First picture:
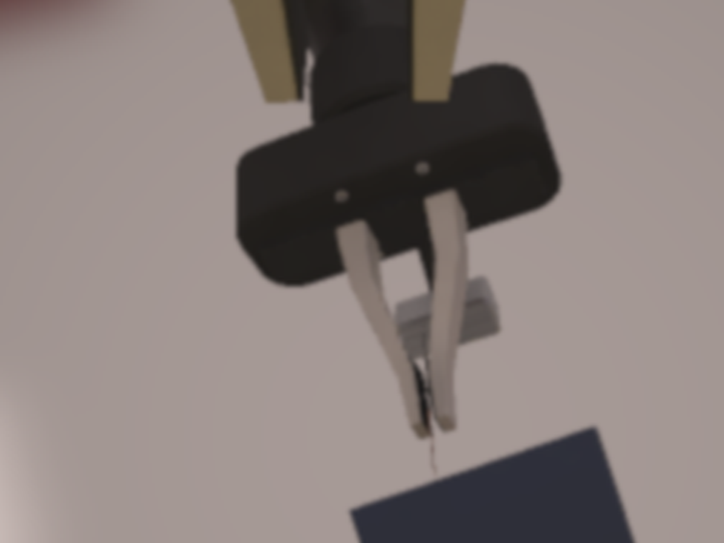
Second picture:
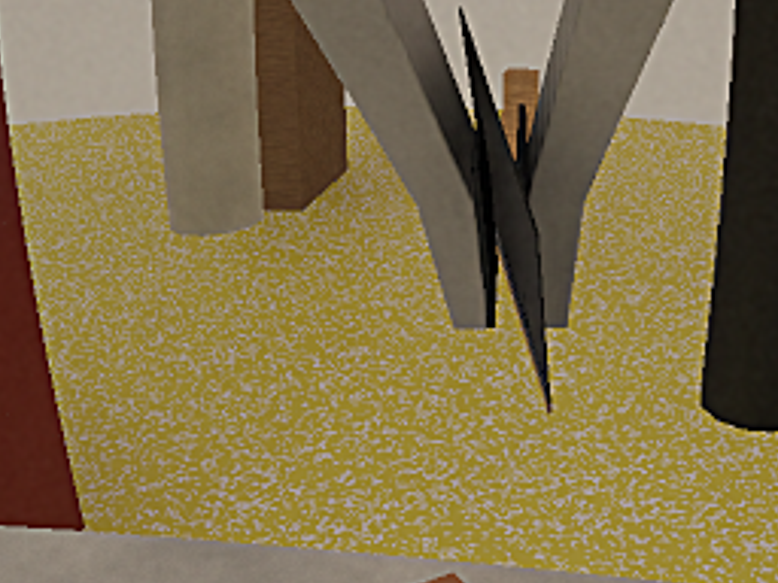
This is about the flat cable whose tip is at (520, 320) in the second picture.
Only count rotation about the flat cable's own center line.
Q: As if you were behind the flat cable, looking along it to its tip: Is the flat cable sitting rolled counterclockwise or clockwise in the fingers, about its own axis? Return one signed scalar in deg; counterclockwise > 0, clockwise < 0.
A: 16

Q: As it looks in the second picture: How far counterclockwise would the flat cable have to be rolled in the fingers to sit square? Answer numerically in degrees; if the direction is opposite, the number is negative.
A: -16

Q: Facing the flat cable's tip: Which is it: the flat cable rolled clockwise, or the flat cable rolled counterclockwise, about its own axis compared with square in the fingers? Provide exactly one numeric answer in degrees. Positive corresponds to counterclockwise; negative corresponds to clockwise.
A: -16

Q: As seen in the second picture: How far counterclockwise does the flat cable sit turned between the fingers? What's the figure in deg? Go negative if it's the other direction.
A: 16
